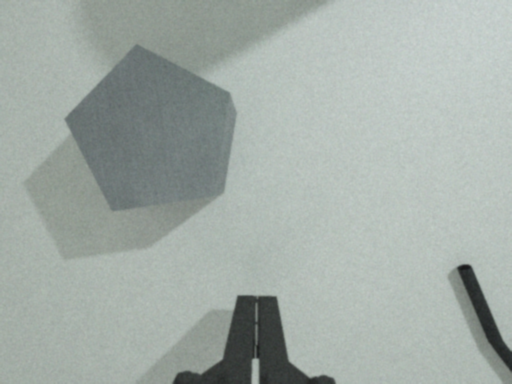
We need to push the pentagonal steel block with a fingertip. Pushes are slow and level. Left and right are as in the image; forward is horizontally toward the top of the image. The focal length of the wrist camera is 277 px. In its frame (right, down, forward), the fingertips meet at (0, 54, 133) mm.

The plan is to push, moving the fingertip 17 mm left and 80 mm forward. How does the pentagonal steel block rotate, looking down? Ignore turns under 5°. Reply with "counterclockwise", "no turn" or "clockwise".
counterclockwise
